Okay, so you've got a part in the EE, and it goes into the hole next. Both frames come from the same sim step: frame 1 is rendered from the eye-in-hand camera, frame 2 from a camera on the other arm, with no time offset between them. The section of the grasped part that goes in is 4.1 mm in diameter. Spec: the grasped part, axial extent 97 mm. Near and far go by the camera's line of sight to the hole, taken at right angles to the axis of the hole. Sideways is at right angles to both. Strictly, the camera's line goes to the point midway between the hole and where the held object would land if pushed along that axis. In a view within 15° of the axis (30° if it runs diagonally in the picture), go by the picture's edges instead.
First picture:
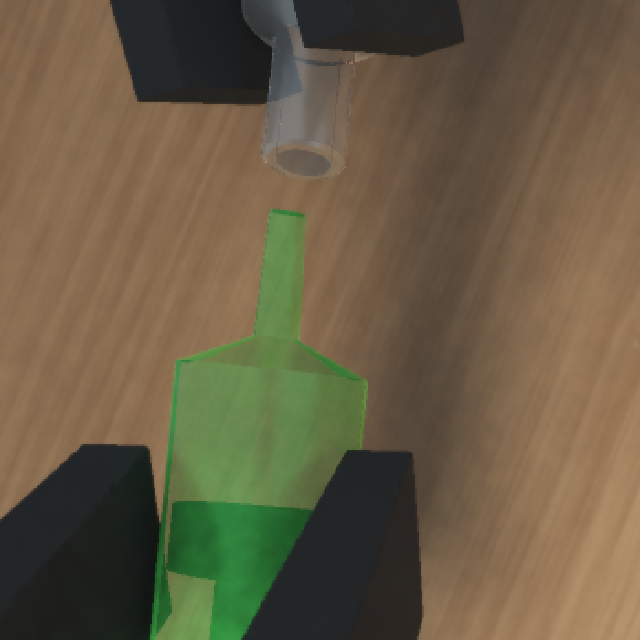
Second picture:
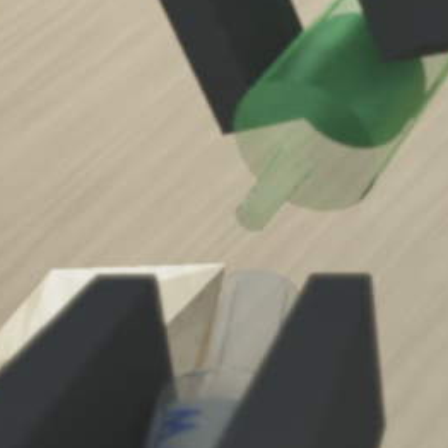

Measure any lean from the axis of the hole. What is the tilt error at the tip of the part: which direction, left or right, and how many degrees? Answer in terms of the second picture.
Left, 16°
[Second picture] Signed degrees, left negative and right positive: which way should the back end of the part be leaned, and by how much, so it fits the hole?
-16°
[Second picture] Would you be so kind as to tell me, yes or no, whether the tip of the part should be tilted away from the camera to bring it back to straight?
Yes
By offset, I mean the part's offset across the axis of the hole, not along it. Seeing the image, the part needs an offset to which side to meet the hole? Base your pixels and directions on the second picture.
The right
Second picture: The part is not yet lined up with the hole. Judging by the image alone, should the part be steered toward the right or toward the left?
Toward the right
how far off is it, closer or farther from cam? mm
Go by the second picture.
closer, 2 mm
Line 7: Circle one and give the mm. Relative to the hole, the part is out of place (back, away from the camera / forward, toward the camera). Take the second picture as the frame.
Forward, toward the camera, 2 mm
